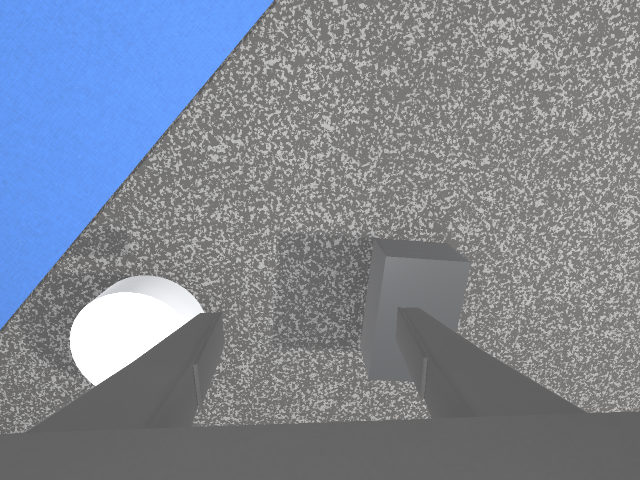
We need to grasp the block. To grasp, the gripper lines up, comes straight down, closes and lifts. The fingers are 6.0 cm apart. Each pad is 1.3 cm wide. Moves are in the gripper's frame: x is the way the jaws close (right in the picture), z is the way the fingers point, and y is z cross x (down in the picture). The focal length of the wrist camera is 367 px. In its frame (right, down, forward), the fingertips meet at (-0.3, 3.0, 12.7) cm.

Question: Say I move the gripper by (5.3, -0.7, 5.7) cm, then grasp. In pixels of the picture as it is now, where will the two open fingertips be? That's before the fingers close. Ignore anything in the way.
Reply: (356, 254) and (476, 251)

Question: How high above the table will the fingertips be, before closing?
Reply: 1.7 cm

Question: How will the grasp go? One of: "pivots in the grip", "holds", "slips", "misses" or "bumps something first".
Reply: holds

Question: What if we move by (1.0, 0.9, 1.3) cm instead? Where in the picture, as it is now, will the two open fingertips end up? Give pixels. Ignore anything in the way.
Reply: (259, 330) and (413, 326)

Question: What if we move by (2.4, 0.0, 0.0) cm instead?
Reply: (294, 326) and (465, 321)
